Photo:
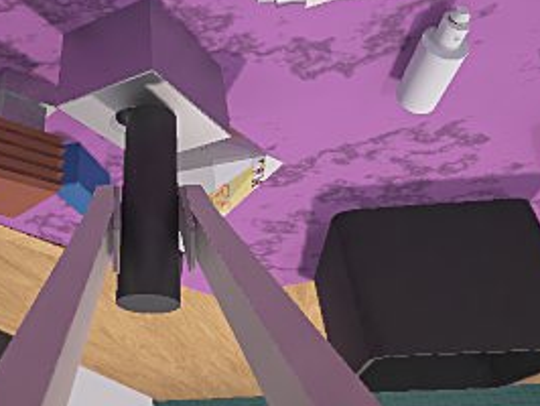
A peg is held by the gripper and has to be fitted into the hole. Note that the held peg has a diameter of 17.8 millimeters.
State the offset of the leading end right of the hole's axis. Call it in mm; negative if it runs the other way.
+3.9

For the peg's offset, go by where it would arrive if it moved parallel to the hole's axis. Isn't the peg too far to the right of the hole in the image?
Yes

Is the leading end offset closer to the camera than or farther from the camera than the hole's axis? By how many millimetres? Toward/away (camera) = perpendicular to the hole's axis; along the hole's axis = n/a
3.9 mm closer

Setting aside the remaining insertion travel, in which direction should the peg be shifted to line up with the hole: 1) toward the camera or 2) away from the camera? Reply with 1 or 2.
2

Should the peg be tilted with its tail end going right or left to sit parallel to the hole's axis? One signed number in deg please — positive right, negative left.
+2.9

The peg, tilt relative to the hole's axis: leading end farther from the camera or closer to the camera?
Farther
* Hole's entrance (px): [140, 121]
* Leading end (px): [151, 118]
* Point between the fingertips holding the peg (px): [149, 203]
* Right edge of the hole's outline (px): [165, 121]
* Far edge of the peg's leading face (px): [151, 131]
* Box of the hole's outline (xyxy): [115, 109, 165, 133]
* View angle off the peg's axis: 59.3°

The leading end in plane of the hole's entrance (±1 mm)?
Yes
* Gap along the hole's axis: 0.8 mm
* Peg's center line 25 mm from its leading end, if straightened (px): [154, 191]
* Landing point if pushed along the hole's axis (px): [151, 116]
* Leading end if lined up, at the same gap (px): [140, 123]
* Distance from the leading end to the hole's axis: 5.5 mm
